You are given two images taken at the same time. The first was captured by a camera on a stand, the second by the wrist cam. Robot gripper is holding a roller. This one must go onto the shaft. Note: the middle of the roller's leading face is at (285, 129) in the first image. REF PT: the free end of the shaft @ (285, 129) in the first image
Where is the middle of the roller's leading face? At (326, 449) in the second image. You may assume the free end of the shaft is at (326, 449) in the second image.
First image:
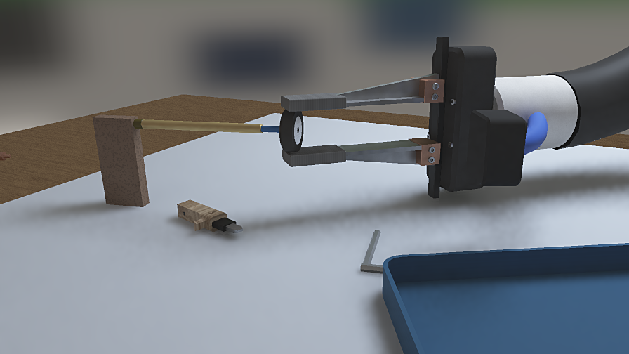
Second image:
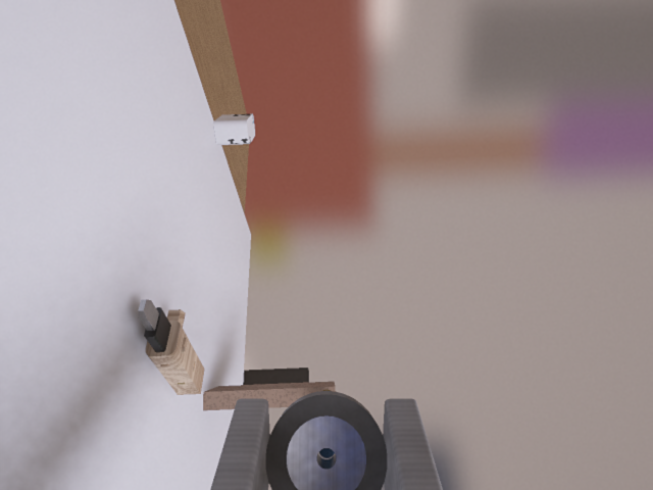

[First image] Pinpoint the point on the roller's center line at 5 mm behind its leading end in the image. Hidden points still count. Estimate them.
(291, 130)
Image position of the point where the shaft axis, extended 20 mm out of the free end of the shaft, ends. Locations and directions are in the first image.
(311, 130)
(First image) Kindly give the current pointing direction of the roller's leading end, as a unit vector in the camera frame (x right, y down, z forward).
[-0.97, -0.06, 0.24]
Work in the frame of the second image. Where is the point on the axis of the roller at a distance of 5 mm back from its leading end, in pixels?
(326, 453)
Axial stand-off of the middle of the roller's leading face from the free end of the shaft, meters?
0.000 m
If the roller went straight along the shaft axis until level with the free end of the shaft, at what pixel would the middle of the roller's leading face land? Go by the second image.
(326, 449)
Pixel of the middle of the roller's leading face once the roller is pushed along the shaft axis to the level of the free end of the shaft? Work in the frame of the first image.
(285, 129)
